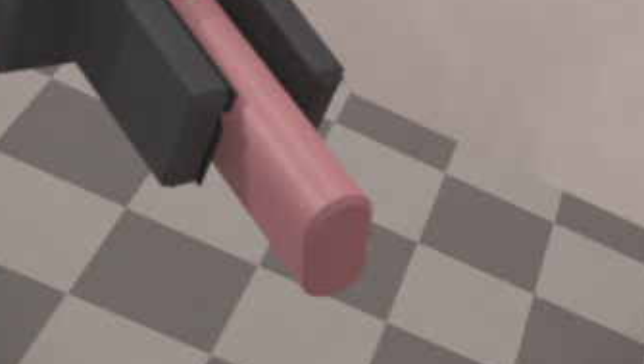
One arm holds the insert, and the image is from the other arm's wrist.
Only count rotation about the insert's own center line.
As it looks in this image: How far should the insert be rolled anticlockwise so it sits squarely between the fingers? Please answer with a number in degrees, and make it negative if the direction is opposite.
-14
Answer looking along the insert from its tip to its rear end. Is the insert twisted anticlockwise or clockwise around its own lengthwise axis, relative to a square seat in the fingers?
anticlockwise
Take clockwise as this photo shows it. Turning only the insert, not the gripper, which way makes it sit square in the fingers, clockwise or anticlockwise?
clockwise
